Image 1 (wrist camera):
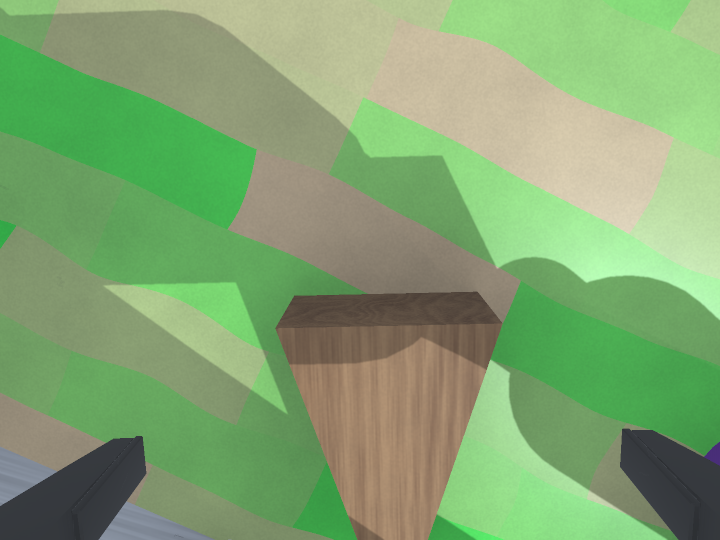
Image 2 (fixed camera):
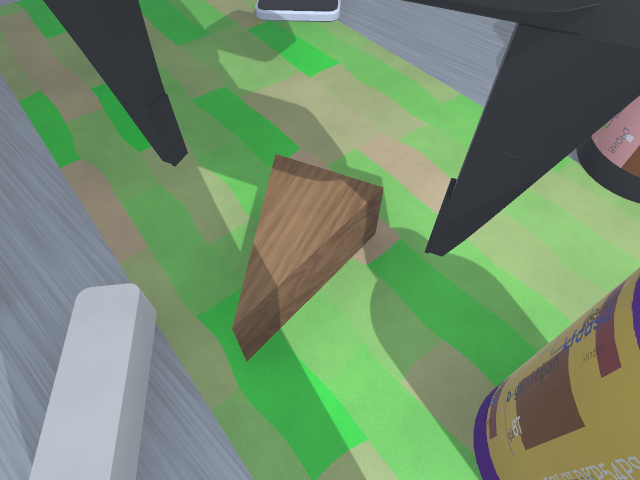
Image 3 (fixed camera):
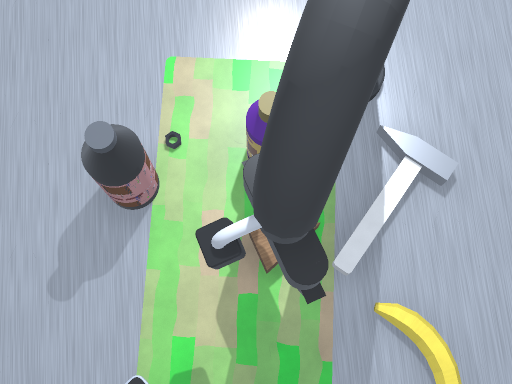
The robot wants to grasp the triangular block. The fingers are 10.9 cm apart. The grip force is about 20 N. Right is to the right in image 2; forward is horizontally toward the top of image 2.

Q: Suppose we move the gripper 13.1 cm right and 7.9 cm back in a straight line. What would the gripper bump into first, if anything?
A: The bottle
